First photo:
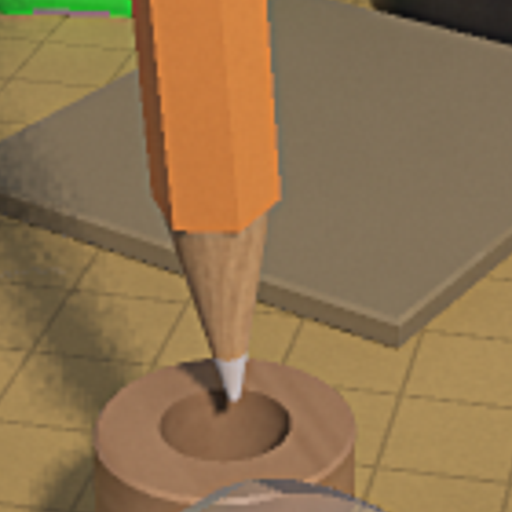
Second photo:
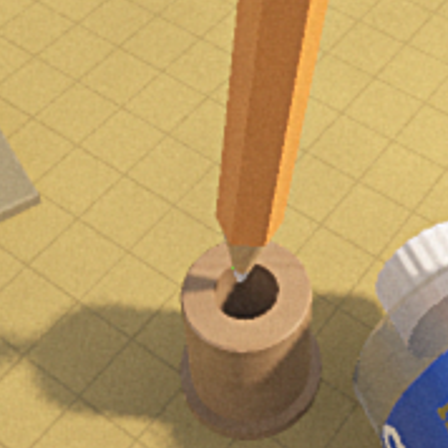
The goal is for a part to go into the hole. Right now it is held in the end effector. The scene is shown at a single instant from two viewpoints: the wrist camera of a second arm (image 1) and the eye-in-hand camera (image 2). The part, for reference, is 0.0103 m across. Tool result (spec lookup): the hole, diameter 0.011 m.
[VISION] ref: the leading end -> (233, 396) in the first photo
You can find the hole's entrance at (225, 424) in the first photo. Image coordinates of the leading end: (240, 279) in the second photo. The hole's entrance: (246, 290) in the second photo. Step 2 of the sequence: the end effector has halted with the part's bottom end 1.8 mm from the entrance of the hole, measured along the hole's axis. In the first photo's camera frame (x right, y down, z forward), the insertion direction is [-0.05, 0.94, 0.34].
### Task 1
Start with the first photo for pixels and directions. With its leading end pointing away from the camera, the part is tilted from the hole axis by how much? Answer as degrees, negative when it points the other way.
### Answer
9
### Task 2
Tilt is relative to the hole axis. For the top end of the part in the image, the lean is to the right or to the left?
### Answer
left
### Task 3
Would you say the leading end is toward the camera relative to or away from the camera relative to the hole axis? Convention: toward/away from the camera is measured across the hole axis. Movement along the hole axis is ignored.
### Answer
away
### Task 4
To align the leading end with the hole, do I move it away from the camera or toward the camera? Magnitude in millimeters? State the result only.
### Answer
1.3 mm toward
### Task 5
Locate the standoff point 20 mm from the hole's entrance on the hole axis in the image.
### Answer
(226, 210)
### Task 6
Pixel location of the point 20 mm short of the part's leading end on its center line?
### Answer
(216, 202)
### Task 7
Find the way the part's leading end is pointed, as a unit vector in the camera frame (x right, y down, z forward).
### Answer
[0.01, 0.88, 0.48]
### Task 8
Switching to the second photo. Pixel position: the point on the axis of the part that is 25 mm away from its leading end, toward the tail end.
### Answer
(251, 204)
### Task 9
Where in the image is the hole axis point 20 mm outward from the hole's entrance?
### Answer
(241, 219)
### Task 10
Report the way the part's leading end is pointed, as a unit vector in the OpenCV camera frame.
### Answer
[-0.15, 0.63, 0.76]
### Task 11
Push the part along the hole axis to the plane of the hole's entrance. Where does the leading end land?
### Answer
(240, 285)
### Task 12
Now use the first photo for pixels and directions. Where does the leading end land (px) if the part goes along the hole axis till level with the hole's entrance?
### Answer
(233, 415)
